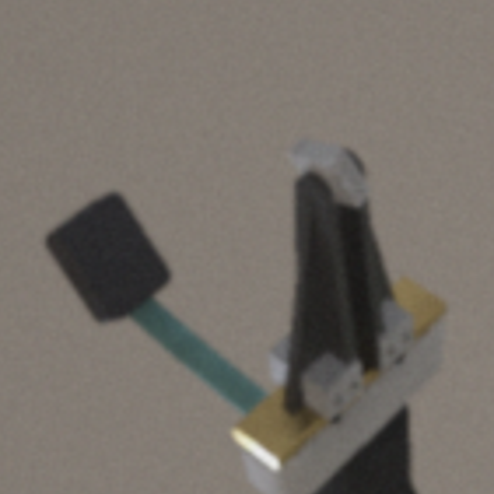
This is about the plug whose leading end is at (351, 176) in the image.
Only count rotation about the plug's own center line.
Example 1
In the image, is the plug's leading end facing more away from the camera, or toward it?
Toward
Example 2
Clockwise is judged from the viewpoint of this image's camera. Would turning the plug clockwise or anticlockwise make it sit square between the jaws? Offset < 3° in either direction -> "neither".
Clockwise
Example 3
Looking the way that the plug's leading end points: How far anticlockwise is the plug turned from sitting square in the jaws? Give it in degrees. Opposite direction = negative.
-15.1
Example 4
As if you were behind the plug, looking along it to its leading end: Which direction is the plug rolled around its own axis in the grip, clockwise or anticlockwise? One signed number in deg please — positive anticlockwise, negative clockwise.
-15.1
